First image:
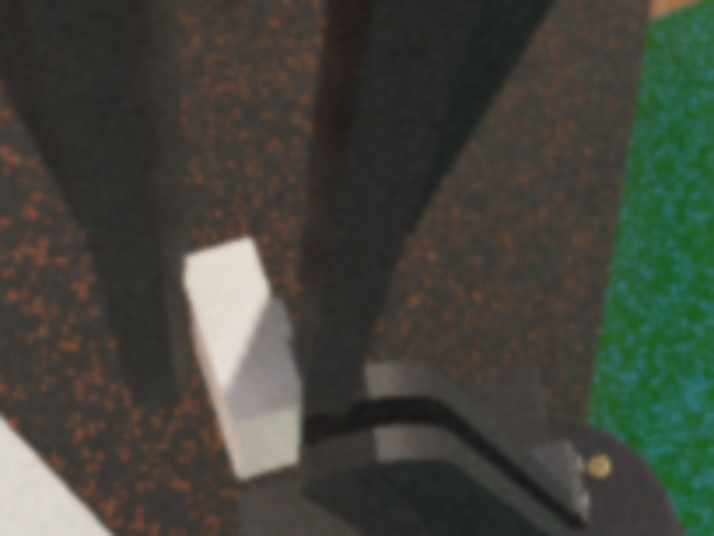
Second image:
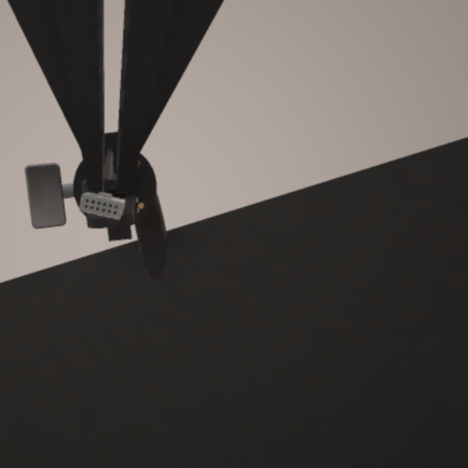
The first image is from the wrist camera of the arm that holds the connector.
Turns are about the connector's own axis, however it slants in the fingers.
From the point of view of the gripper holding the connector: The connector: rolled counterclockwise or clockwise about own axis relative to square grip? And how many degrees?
18.7 degrees counterclockwise
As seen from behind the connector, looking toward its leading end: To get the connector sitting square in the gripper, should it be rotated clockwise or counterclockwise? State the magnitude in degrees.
18.7 degrees clockwise
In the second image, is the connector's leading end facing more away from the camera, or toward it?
Toward
